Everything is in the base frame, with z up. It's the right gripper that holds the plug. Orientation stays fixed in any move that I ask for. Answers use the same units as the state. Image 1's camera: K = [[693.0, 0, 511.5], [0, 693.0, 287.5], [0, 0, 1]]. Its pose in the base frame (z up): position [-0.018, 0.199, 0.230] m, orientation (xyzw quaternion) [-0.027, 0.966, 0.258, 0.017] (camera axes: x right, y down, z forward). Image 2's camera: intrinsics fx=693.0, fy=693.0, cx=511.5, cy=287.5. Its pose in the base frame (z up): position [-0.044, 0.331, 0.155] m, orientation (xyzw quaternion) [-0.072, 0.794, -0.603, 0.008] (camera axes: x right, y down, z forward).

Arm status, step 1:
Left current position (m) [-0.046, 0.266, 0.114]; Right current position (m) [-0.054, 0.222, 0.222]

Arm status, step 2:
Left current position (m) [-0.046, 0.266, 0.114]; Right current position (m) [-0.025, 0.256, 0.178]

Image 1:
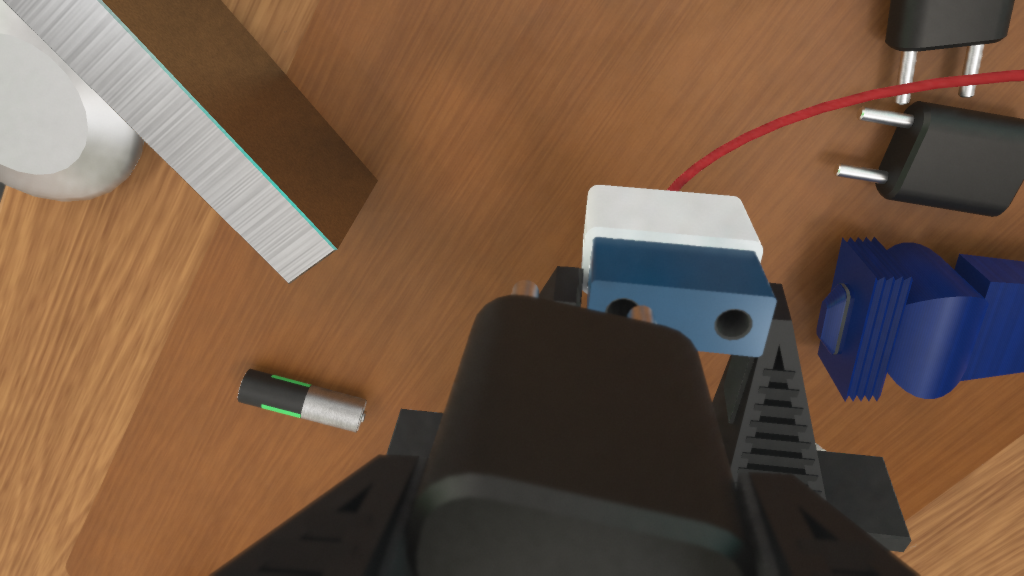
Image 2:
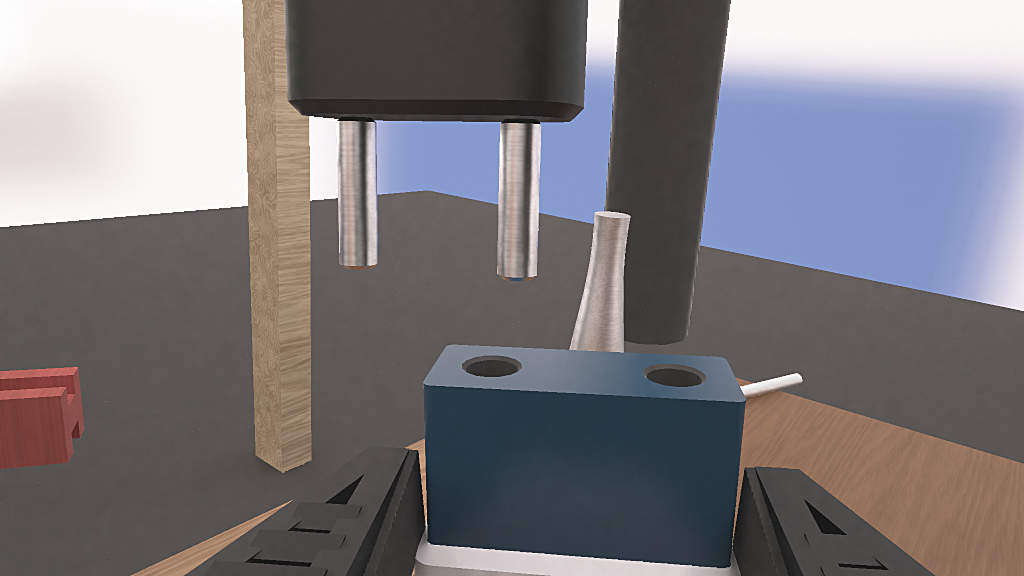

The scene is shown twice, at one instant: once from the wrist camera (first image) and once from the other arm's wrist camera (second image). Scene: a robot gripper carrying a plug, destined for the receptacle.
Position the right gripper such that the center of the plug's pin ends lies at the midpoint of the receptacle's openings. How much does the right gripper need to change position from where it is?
[-0.017, 0.006, -0.007]
